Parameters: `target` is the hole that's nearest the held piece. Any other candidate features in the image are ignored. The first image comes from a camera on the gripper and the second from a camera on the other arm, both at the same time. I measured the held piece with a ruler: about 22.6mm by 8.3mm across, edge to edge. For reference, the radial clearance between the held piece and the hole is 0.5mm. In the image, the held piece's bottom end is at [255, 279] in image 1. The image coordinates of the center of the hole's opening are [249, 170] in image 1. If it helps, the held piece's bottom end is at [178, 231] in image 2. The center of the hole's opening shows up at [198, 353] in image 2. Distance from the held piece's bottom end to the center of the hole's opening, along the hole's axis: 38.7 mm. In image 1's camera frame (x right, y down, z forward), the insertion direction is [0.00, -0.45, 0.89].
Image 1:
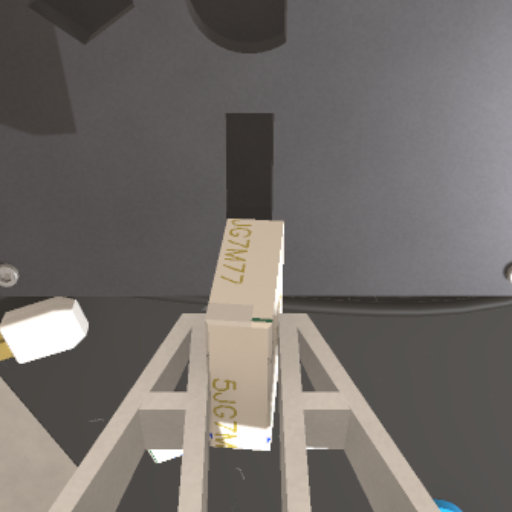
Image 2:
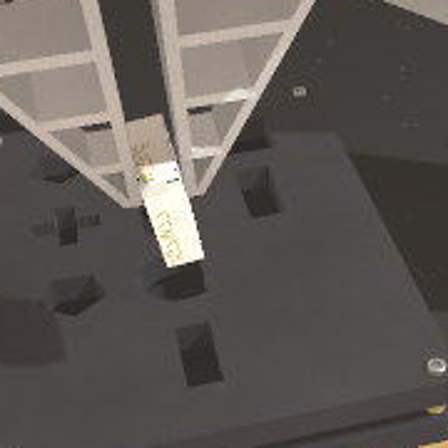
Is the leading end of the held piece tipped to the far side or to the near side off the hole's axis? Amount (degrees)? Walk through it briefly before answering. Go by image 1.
If it were straight, the held piece would be seen about 31° from end-on
It's seen about 38° from end-on
Its back end leans 38 - 31 = 7° to the far side, so its leading end points to the near side
So: 7 degrees to the near side

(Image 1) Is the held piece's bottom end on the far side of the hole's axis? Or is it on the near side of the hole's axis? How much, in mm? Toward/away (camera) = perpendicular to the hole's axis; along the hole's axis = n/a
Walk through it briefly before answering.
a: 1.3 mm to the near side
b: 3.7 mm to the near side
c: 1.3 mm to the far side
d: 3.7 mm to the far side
Image 1: leading end at [255, 279], hole at [249, 170]
Image 2: leading end at [178, 231], hole at [198, 353]
Let g be the gap along the axis, d the offset away from image 1's camera, and s the offset to the right in image 1
s ≈ 0.6 mm
In image 1 it looks 16.7 mm out along the axis: 0.4 g + 0.92 d = 16.7
In image 2 it looks 28.2 mm out along the axis: 0.75 g - 0.66 d + 0.04 s = 28.2
Solving: g = 38.7 mm, d = 1.3 mm
So: c

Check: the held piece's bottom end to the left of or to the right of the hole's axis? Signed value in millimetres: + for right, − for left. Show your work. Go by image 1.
Leading end at [255, 279], hole at [249, 170]
Gap along the axis ≈ 38.7 mm
Pushed straight in, it lands at [252, 177]
Its miss has a component of 3.2 px right
Scale that way ≈ 5.12 px/mm
Offset = 3.2 / 5.12 = 0.6 mm
So: 0.6

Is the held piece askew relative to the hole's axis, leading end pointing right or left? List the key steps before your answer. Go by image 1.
Leading end at [255, 279]
20 mm back along its center line: [241, 370]
If it were straight, that would be at [258, 358]
The difference has a component of 16.8 px left
At about 7.57 px/mm, that's 16.8 / 7.57 = 2.2 mm
Its back end leans asin(2.2 / 20) = 6° that way, so its leading end points right
So: Right
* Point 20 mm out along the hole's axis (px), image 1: [250, 216]
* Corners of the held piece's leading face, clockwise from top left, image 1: [230, 219], [281, 221], [278, 335], [232, 332]
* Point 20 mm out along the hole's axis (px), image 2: [187, 292]
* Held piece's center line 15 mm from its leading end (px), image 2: [161, 180]
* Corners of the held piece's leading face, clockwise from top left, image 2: [155, 206], [186, 198], [202, 258], [170, 267]
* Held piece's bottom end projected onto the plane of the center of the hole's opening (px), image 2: [202, 356]
